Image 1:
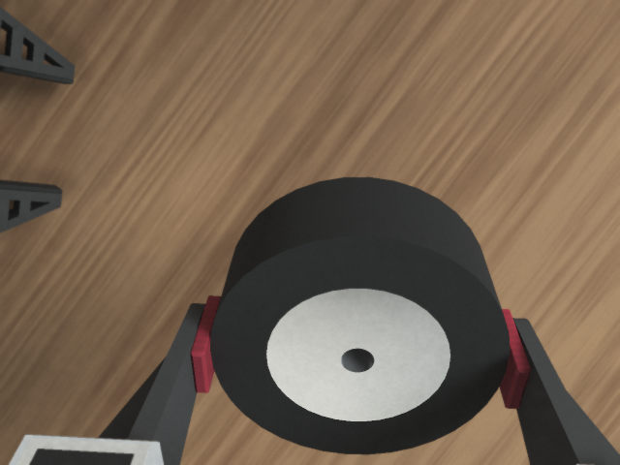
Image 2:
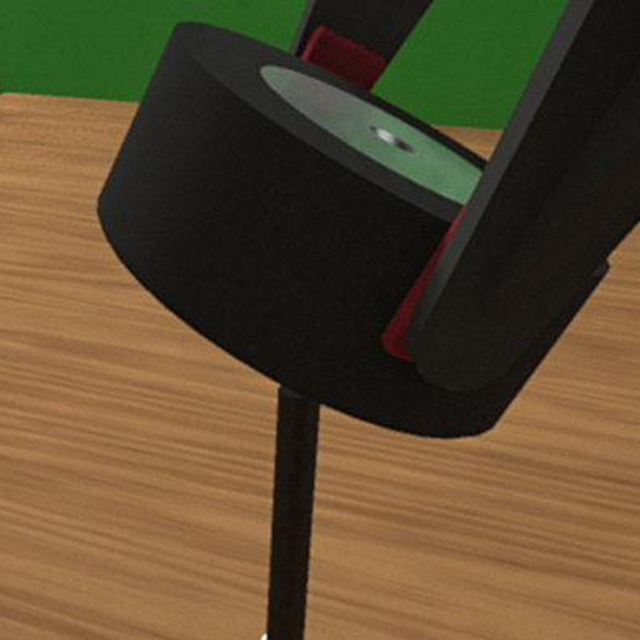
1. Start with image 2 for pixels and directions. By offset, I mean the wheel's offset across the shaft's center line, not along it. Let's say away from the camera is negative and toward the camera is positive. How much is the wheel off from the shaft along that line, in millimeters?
+4.5 mm
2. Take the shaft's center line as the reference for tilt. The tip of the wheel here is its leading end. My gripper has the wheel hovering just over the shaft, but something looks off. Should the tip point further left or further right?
Further right.
